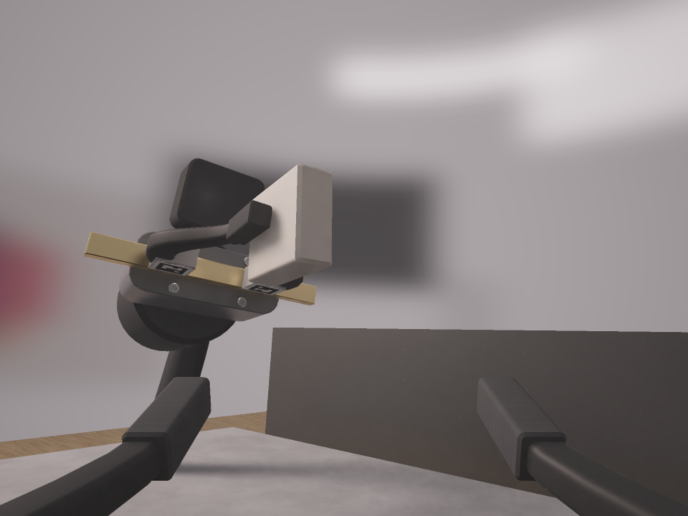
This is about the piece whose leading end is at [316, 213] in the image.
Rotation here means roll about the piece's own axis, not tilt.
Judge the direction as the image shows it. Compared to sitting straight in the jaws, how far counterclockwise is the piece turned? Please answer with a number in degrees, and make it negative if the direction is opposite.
6
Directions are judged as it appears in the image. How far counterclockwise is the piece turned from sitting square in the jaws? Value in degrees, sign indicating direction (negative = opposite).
6
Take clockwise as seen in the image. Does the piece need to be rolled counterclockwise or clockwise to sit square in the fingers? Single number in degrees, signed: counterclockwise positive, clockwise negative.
-6
